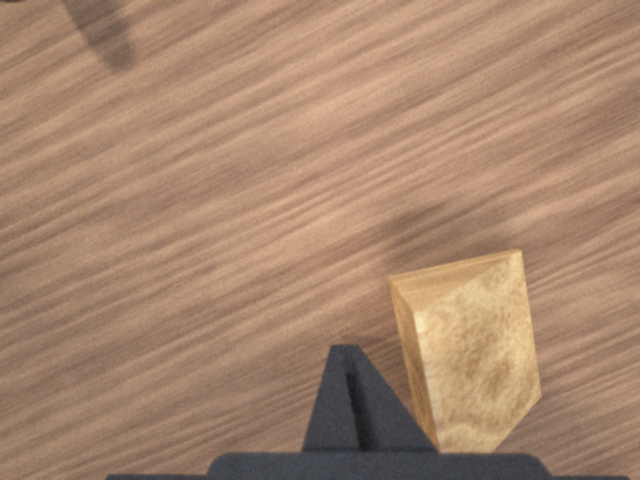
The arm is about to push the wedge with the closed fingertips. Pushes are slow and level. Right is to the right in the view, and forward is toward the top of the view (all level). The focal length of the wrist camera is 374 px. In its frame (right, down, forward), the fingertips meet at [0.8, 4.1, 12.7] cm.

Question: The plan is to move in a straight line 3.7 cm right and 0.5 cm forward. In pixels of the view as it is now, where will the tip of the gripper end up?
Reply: [453, 346]

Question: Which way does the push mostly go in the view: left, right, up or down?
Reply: right

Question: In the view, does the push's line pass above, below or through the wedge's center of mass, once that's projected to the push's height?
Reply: Above it

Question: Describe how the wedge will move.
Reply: It slides, and turns clockwise by about 15° (seen from above).

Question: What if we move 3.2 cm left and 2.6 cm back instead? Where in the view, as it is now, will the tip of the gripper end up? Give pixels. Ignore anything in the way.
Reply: [252, 431]

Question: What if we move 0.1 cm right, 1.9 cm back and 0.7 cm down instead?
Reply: [346, 400]

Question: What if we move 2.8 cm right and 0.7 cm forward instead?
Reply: [427, 341]
